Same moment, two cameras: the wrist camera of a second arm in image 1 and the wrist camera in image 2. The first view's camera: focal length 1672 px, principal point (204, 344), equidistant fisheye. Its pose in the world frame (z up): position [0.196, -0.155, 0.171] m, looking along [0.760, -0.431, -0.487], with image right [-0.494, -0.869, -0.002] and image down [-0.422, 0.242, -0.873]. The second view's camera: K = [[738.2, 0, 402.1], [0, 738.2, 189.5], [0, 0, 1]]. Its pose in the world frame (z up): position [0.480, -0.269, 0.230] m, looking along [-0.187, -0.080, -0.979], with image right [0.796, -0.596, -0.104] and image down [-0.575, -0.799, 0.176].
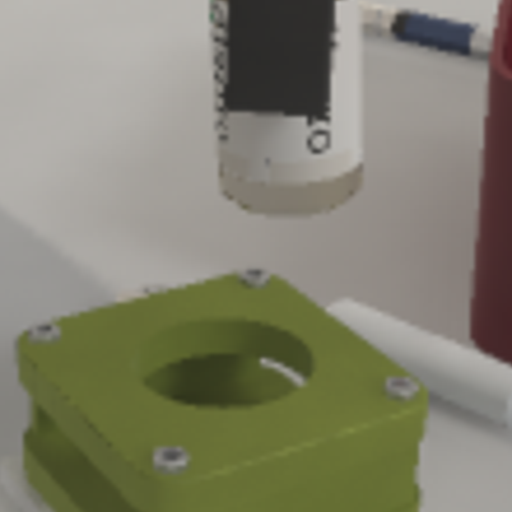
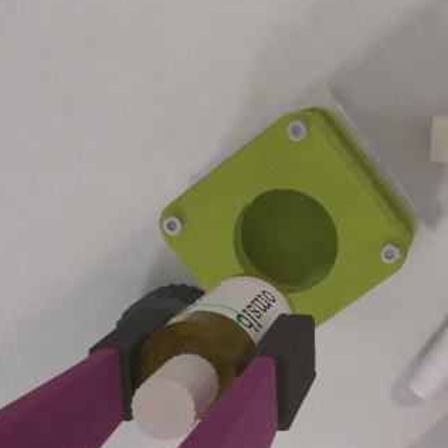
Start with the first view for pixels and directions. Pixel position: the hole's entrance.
(223, 361)

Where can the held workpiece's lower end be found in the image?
(291, 194)

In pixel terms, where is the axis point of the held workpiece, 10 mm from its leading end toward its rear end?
(289, 134)

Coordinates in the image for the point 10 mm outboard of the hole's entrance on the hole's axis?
(223, 308)

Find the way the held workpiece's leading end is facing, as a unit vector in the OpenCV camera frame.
[0.05, 0.89, 0.46]

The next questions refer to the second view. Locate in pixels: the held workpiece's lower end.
(253, 315)

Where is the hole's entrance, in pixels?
(285, 241)

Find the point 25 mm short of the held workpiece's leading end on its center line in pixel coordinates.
(219, 350)

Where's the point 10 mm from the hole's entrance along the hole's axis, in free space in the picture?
(275, 251)

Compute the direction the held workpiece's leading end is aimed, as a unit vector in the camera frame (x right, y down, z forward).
[0.08, -0.13, 0.99]

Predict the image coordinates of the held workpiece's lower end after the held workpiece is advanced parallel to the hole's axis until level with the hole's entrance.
(286, 278)

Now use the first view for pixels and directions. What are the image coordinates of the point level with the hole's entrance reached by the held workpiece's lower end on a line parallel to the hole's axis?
(286, 364)

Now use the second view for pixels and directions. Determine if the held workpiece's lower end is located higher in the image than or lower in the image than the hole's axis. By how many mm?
10.6 mm lower

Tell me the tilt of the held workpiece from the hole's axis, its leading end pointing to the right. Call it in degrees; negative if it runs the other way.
-1

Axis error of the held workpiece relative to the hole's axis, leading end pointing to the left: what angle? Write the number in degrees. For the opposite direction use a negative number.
1

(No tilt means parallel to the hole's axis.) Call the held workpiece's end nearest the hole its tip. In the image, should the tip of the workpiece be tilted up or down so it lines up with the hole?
up

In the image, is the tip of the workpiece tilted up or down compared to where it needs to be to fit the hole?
down

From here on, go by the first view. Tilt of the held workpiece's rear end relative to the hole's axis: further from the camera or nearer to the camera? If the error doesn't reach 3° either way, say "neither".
neither
